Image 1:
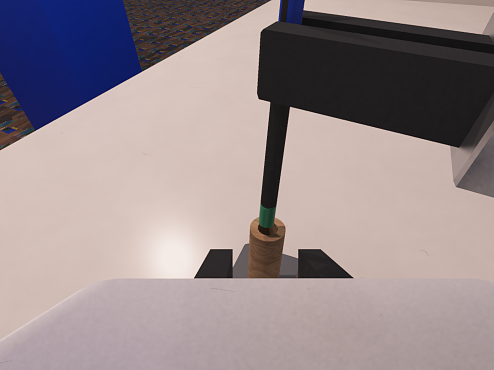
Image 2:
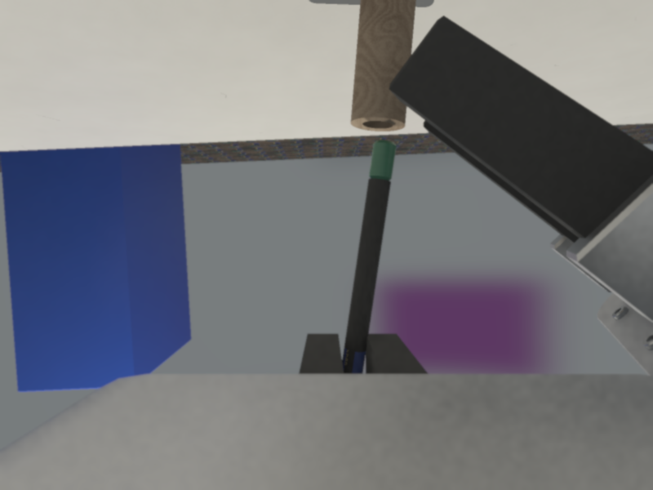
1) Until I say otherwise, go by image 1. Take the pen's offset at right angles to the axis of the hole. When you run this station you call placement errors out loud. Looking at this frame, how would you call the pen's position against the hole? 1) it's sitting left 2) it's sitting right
1
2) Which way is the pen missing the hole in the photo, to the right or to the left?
It's missing it to the left.
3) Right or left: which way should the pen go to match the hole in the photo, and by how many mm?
Right, 1.0 mm
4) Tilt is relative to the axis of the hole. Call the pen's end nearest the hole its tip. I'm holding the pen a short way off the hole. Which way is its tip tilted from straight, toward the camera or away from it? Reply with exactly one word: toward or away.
toward
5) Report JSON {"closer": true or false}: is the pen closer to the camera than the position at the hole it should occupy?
{"closer": true}
